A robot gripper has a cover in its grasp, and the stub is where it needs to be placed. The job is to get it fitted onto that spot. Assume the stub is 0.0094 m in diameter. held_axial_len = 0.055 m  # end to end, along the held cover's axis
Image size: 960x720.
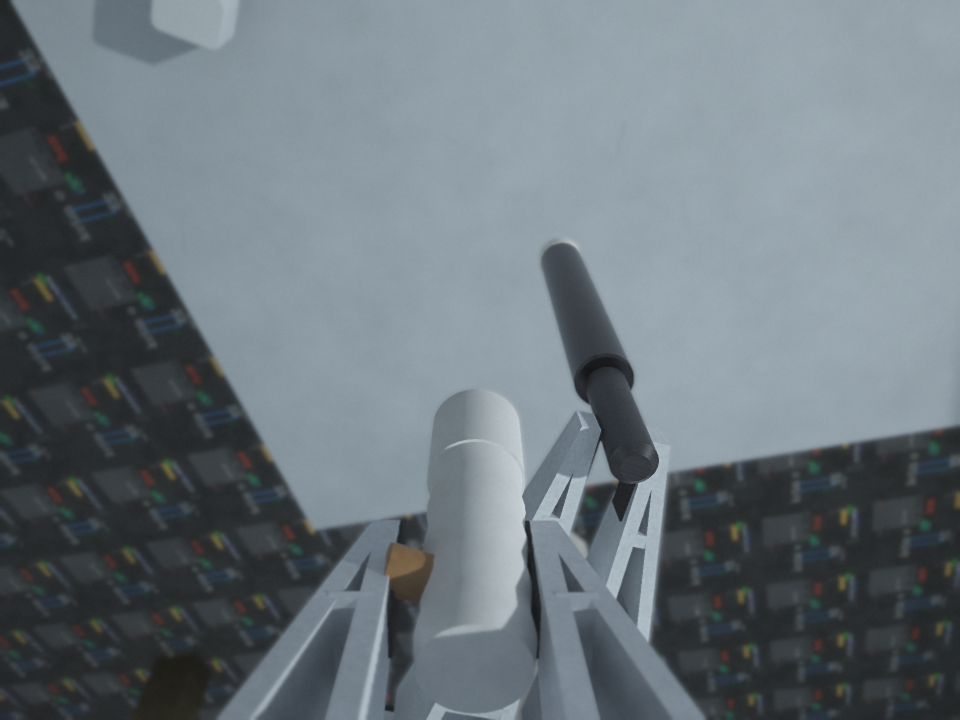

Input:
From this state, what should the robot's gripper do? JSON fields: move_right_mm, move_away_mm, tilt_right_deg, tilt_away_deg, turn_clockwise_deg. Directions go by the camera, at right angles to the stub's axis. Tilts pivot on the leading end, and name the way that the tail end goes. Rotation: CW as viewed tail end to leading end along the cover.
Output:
{"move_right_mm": 26.8, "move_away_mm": 15.1, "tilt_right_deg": 0, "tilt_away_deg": 1, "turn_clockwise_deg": 0}
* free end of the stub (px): (635, 468)
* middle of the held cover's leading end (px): (476, 426)
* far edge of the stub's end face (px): (637, 481)
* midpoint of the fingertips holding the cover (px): (464, 543)
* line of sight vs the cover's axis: 30°

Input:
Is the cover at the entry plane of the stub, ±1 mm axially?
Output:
yes
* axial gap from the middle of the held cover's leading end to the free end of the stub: 0.3 mm
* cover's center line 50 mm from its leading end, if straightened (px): (479, 641)
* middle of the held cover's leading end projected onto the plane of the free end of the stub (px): (476, 426)
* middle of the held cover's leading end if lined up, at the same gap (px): (636, 469)
